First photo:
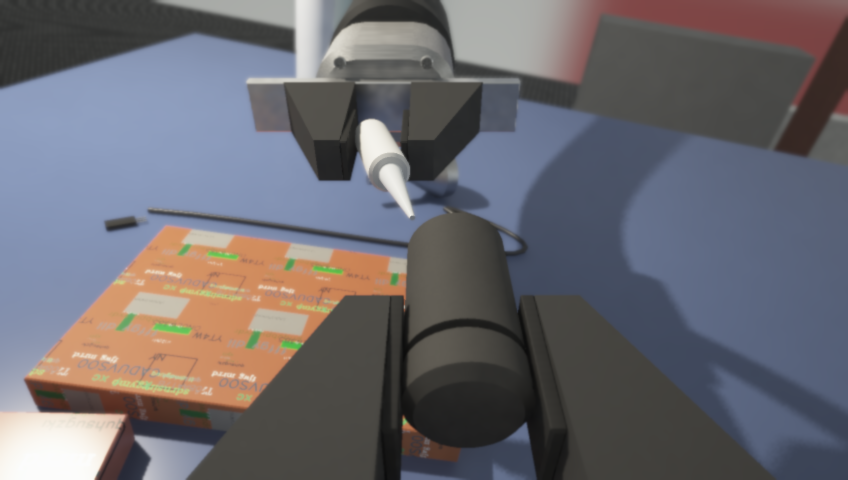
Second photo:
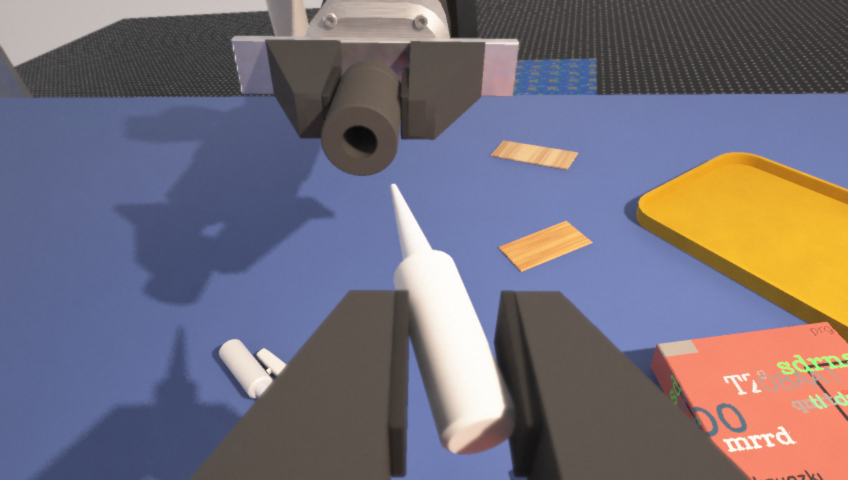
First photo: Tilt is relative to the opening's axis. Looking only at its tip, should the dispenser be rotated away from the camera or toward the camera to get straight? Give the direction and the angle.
Away from the camera, 6.3°
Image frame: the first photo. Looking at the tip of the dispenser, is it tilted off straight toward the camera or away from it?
Toward
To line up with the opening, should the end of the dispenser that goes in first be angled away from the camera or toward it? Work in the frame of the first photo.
away
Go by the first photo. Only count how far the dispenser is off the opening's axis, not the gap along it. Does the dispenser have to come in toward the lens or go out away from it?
in
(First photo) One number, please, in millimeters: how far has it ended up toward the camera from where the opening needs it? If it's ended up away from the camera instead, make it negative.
-3.0 mm
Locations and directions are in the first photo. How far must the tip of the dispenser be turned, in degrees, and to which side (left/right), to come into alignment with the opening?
14.3 degrees, left
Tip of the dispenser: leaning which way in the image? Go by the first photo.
Right
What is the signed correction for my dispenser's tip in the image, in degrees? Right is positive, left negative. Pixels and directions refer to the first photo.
-14.3°
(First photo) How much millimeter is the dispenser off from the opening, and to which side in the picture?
9.9 mm to the left
